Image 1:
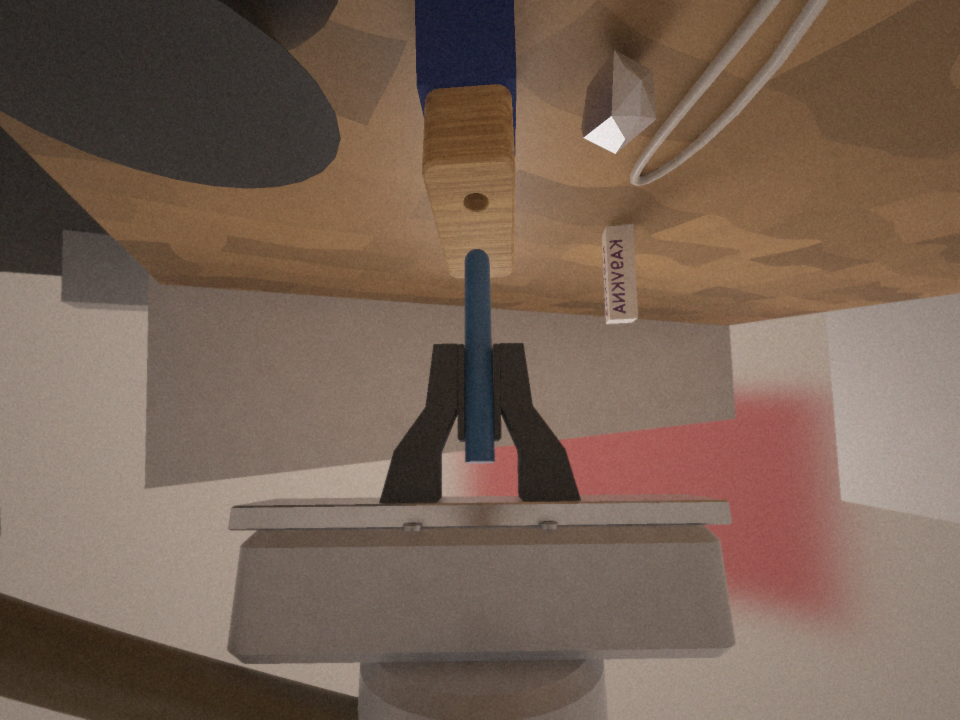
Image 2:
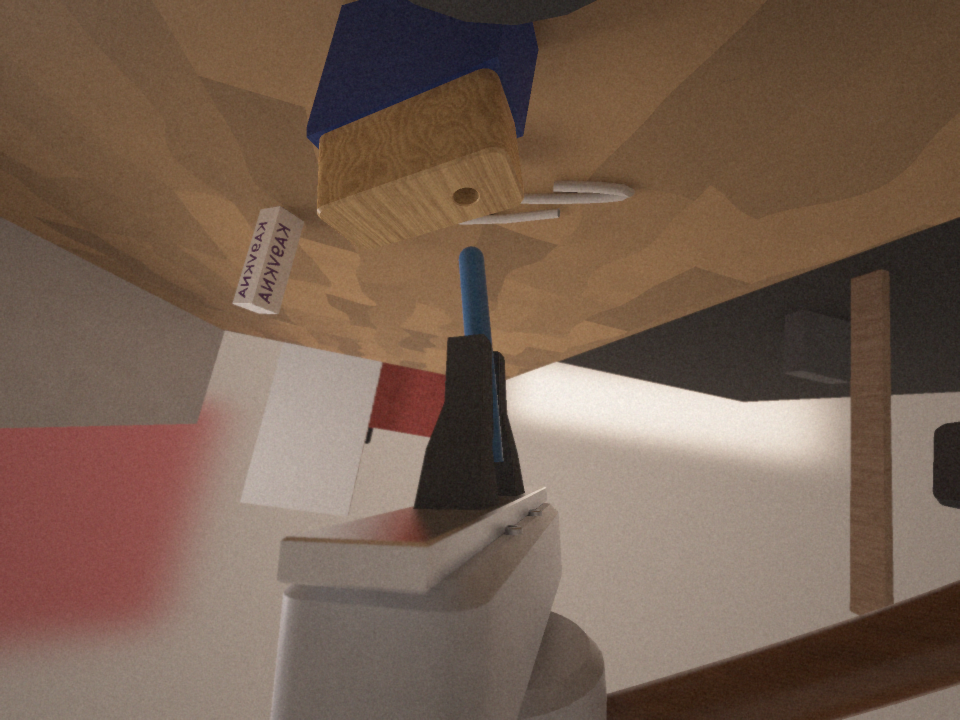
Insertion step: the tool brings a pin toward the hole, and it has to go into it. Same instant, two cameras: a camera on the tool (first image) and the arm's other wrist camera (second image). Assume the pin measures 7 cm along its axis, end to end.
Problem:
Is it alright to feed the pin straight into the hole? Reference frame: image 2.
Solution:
Yes. It's lined up and straight, so slide it straight in.
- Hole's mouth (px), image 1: (475, 202)
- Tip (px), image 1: (476, 251)
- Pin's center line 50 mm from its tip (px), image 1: (479, 393)
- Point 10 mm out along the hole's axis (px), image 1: (476, 226)
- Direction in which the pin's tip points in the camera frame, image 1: [-0.02, -0.95, 0.32]
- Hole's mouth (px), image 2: (466, 197)
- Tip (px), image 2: (470, 248)
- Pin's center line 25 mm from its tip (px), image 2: (476, 317)
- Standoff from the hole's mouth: 20 mm
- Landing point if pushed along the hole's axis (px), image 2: (466, 197)
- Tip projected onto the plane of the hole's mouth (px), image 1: (476, 202)
